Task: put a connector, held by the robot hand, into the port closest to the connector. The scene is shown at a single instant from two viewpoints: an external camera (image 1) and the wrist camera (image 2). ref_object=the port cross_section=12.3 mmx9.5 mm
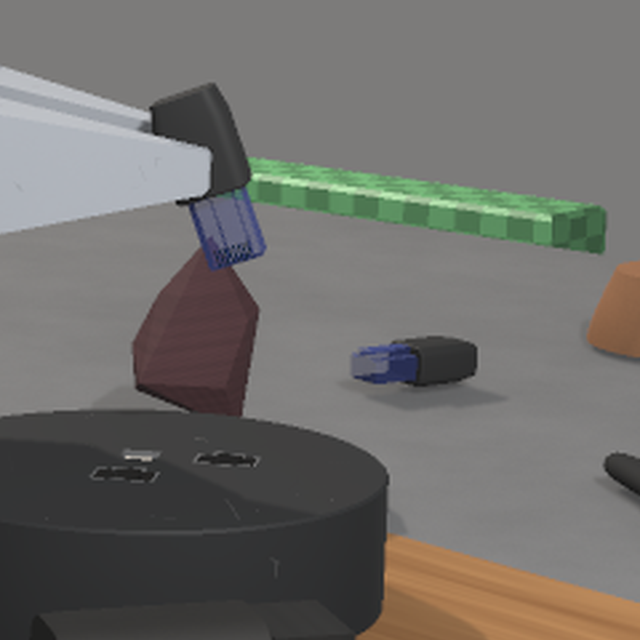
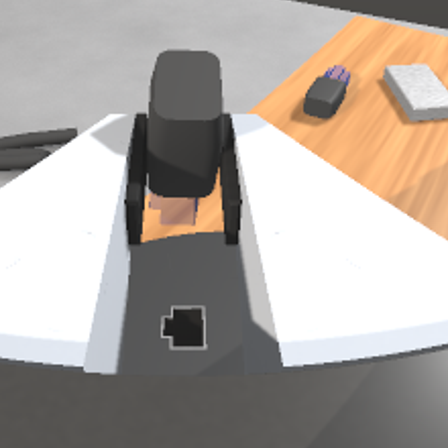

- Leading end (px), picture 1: [239, 260]
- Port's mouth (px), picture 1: [226, 460]
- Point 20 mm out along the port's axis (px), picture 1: [229, 367]
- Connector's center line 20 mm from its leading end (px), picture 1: [207, 169]
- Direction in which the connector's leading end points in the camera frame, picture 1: [0.32, 0.91, 0.25]
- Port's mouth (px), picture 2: [188, 327]
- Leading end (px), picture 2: [177, 199]
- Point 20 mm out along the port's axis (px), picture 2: [188, 276]
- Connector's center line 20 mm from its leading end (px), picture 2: [182, 144]
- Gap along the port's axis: 42.3 mm
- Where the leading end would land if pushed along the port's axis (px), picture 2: [178, 323]
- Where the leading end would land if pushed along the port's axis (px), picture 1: [232, 458]
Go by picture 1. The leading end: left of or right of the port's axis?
Right
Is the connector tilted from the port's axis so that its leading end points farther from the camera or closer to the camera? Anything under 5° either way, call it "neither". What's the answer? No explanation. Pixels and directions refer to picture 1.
neither
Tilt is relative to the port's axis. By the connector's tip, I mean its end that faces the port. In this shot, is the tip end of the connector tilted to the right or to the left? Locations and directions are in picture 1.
It's tilted to the right.
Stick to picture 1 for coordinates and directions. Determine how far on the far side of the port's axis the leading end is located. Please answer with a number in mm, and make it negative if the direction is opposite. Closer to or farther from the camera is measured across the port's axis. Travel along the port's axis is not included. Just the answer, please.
2.0
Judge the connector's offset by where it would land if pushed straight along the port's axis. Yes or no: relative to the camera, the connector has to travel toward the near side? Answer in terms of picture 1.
Yes
